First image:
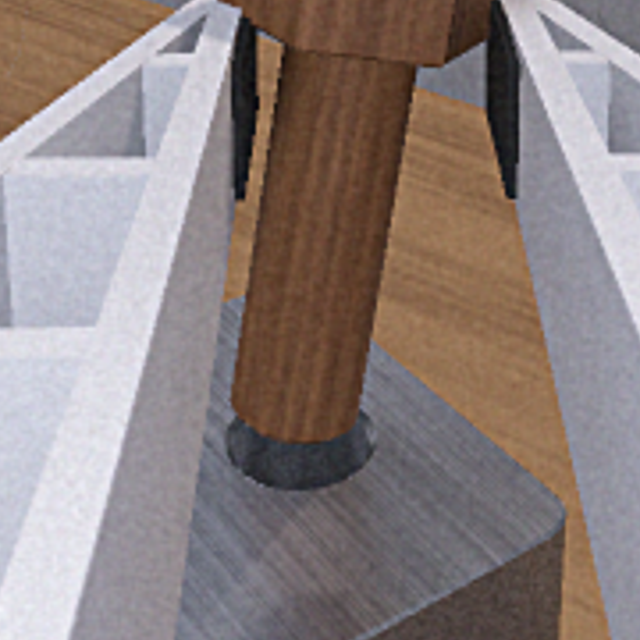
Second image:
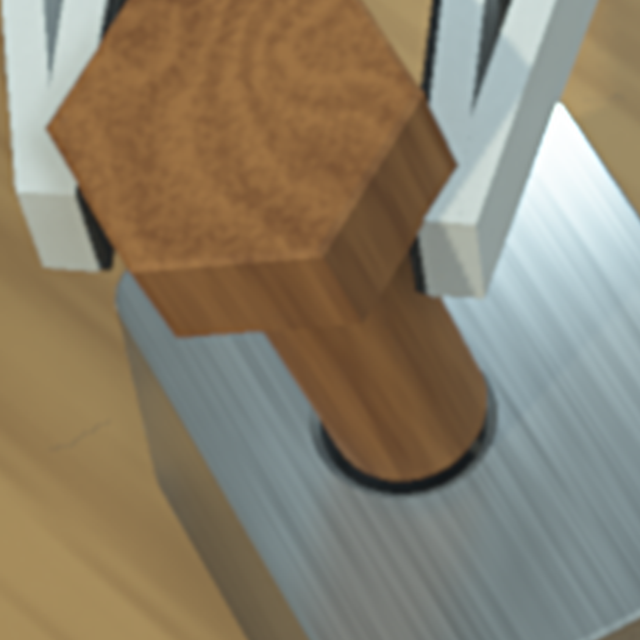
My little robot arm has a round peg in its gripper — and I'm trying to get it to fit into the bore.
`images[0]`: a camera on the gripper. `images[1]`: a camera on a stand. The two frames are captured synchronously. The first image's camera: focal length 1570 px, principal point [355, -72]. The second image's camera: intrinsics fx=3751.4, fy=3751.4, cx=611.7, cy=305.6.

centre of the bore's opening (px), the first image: [300, 437]
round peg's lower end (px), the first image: [292, 416]
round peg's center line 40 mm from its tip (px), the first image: [347, 75]
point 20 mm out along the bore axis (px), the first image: [297, 284]
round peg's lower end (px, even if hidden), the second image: [411, 410]
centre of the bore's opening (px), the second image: [403, 416]
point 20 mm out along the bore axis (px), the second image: [390, 296]
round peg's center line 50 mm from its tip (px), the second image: [261, 160]
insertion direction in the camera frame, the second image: [0.01, 0.53, 0.85]
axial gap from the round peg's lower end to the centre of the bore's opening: 2 mm
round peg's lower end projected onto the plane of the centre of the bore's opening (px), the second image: [413, 424]
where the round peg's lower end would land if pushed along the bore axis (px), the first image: [292, 433]
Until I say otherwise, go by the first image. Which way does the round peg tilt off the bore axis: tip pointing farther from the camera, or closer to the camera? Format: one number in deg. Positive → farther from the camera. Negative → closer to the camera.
-8
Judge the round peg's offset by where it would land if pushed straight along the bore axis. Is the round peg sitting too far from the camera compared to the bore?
Yes
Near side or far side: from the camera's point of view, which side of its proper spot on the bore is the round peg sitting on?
Far side
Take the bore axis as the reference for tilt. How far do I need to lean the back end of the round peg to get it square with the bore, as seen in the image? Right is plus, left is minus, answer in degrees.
-9°
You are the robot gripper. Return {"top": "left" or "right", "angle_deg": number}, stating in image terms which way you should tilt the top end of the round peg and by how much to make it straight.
{"top": "left", "angle_deg": 9}
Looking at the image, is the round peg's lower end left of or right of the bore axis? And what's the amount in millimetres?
left, 1 mm
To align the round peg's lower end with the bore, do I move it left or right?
right
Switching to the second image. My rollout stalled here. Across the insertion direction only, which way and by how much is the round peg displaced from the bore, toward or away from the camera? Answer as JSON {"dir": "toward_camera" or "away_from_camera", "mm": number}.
{"dir": "toward_camera", "mm": 1}
